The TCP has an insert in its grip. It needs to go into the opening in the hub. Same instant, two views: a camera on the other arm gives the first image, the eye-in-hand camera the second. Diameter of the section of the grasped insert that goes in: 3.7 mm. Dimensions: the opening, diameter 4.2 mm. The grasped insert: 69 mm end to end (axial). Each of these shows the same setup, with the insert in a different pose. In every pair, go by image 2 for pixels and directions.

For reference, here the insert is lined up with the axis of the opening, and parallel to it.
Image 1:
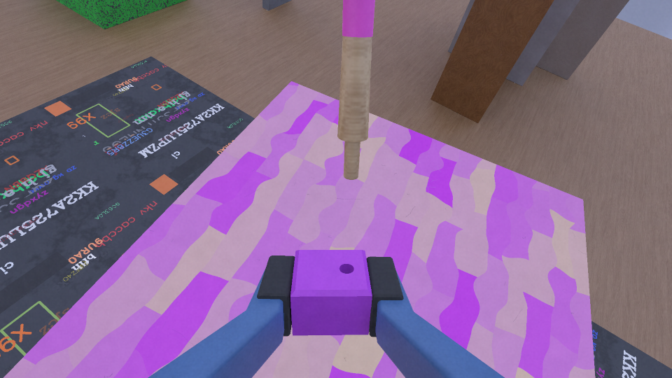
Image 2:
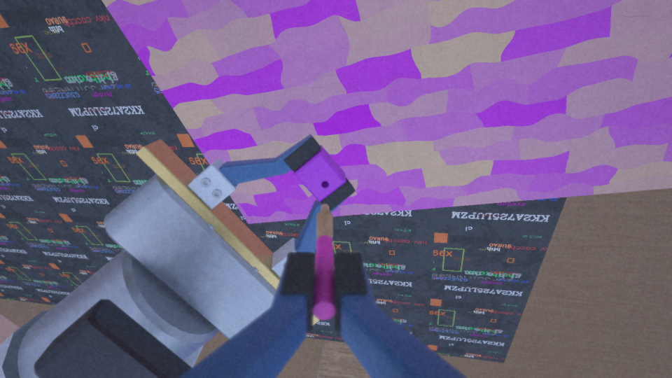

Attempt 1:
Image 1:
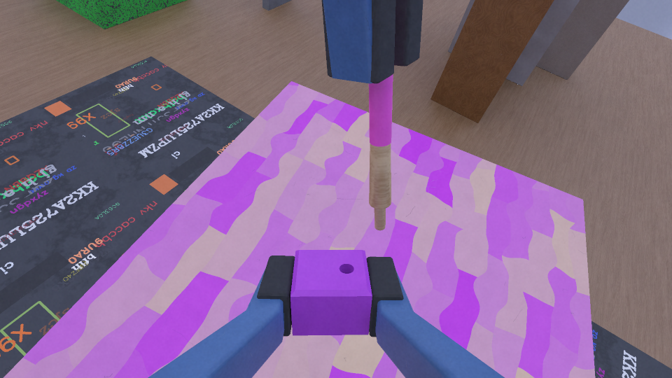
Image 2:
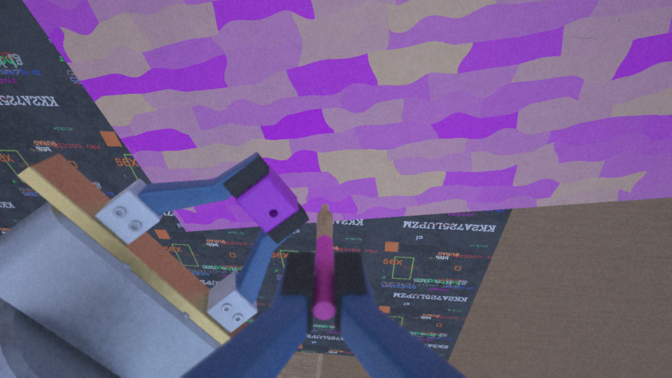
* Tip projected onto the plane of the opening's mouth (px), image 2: (324, 206)
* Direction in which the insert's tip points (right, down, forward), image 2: [-0.03, -0.37, 0.93]
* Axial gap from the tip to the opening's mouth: 0.4 mm

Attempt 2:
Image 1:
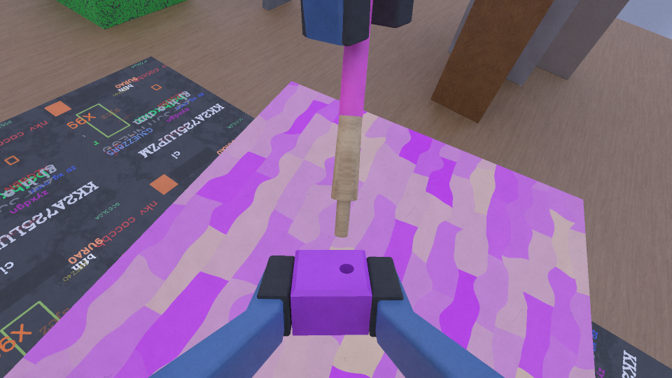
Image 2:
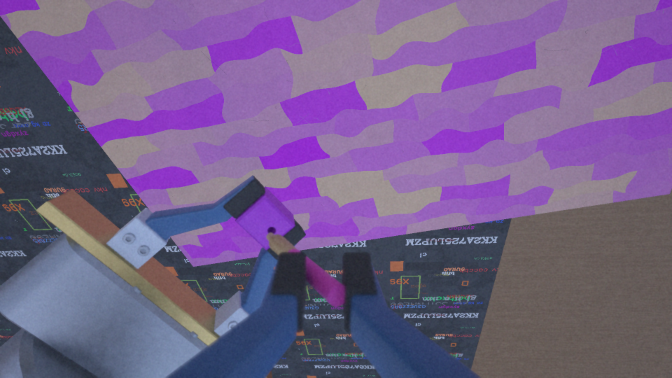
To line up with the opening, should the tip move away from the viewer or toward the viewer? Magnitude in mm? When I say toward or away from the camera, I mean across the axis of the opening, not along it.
Away, 1.9 mm
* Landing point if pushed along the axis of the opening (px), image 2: (270, 227)
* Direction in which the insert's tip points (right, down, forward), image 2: [-0.44, -0.12, 0.89]
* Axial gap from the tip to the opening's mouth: 10.9 mm
